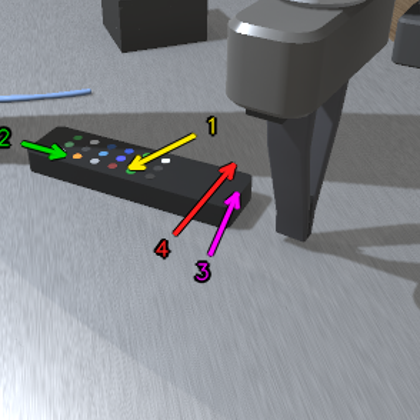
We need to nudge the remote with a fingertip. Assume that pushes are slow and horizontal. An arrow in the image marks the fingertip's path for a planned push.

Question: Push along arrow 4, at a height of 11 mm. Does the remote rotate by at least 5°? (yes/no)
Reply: yes
